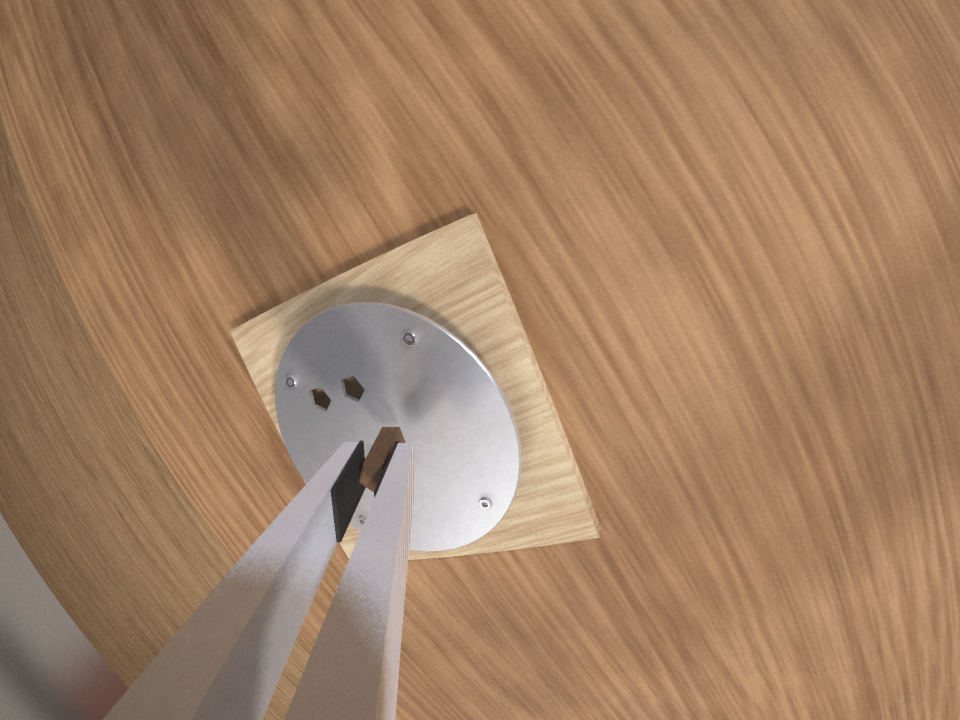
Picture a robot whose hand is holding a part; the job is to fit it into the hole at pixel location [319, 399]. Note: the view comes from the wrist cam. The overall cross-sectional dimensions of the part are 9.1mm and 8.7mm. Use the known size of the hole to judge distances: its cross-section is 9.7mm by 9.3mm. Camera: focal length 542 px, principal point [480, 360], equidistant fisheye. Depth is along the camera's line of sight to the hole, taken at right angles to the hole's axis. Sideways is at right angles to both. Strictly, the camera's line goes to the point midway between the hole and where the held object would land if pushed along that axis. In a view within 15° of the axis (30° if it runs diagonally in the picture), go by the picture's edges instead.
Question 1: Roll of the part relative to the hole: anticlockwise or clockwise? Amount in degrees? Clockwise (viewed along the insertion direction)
22° clockwise
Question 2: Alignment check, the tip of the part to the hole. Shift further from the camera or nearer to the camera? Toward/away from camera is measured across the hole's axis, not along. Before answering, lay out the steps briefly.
Tip at [391, 438], hole at [319, 399]
Gap along the axis ≈ 8.4 mm
Pushed straight in, it lands at [403, 426]
Its miss has a component of 48.0 px nearer to the camera
Scale that way ≈ 2.15 px/mm
Offset = 48.0 / 2.15 = 22.3 mm
So: further
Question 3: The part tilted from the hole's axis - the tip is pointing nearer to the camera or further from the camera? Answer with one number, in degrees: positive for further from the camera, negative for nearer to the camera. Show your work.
Tip at [391, 438]
30 mm back along its center line: [374, 476]
If it were straight, that would be at [341, 487]
The difference has a component of 26.9 px nearer to the camera
At about 2.48 px/mm, that's 26.9 / 2.48 = 10.8 mm
Its back end leans asin(10.8 / 30) = 21° that way, so its tip points further from the camera
So: 21
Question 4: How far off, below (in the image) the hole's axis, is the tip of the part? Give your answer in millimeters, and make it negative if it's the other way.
25.4
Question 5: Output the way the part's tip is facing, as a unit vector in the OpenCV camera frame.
[0.00, -0.21, 0.98]
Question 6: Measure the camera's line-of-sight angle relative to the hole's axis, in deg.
45
